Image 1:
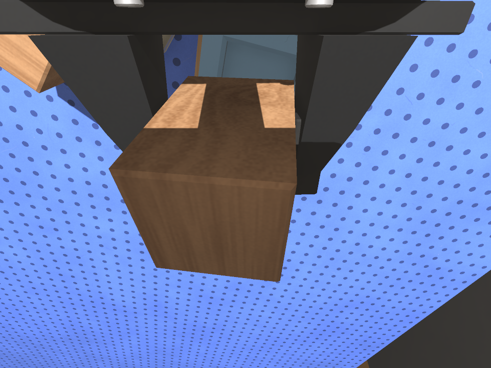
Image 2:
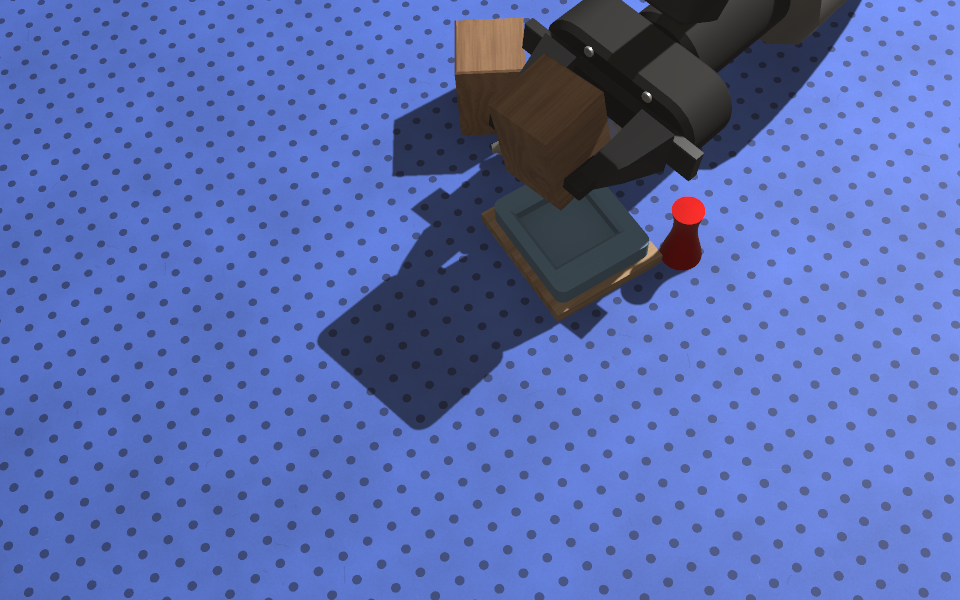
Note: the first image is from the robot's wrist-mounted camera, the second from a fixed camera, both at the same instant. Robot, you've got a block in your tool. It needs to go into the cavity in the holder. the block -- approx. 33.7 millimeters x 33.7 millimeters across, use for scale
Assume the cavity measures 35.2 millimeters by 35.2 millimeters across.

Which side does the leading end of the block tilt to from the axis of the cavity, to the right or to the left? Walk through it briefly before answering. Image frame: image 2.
Leading end at (559, 166)
50 mm back along its center line: (545, 97)
If it were straight, that would be at (560, 95)
The difference has a component of 15.7 px to the left
At about 2.46 px/mm, that's 15.7 / 2.46 = 6.4 mm
Its tail end leans asin(6.4 / 50) = 7° that way, so its leading end points to the right
Answer: right

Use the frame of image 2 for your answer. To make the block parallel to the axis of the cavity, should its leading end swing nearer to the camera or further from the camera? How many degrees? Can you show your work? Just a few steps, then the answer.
Leading end at (559, 166)
50 mm back along its center line: (545, 97)
If it were straight, that would be at (560, 95)
The difference has a component of 1.0 px nearer to the camera
At about 1.95 px/mm, that's 1.0 / 1.95 = 0.5 mm
Its tail end leans asin(0.5 / 50) = 1° that way, so its leading end points further from the camera
Answer: nearer, 1°

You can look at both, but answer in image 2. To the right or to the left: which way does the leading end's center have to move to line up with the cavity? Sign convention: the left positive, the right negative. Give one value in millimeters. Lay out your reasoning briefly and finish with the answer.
Leading end at (559, 166), cavity at (567, 220)
Gap along the axis ≈ 39.8 mm
Pushed straight in, it lands at (559, 215)
Its miss has a component of 7.9 px to the left
Scale that way ≈ 2.12 px/mm
Offset = 7.9 / 2.12 = 3.7 mm
Answer: -3.7

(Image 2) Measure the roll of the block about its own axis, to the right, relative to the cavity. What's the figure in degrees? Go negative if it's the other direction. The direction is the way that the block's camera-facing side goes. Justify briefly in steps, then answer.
Across its leading end, its midline runs from (535, 190) to (584, 143)
Matched to the cavity, that would run from (530, 185) to (589, 148)
So it's rolled about 13° to the right
Answer: +13

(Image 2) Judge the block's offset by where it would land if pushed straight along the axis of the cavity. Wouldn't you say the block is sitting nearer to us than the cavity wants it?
No

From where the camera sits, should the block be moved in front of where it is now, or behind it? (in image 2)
in front

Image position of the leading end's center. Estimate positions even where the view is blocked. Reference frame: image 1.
(241, 124)

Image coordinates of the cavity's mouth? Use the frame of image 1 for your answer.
(255, 91)

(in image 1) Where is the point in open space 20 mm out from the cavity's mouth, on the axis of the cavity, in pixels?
(255, 105)

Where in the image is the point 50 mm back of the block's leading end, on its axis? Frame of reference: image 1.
(208, 237)

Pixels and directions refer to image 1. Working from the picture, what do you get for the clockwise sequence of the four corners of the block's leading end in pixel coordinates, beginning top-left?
(192, 77), (290, 81), (281, 163), (203, 157)

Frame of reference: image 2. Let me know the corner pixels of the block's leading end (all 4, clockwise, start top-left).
(509, 171), (558, 125), (610, 161), (561, 209)

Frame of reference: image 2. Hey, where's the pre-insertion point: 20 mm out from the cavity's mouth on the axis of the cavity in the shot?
(567, 197)

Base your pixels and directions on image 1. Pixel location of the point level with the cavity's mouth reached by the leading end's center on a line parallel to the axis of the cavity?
(246, 91)
